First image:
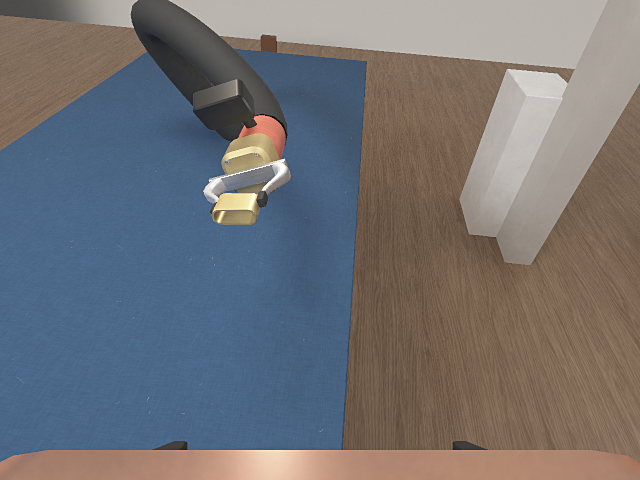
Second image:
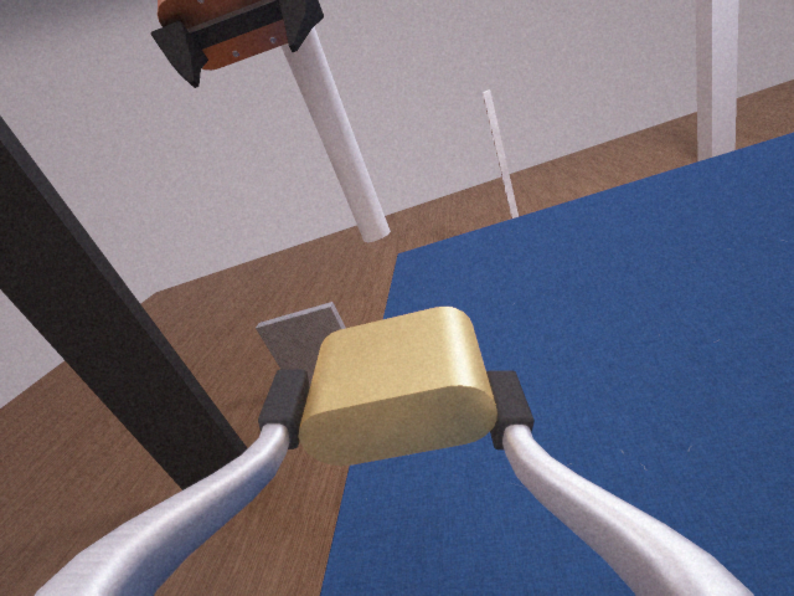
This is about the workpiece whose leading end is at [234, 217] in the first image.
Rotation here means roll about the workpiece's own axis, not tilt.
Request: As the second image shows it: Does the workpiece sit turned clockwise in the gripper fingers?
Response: No
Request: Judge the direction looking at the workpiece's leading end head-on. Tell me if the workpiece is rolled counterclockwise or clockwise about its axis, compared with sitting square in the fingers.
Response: Clockwise
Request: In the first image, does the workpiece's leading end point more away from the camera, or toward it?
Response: Toward
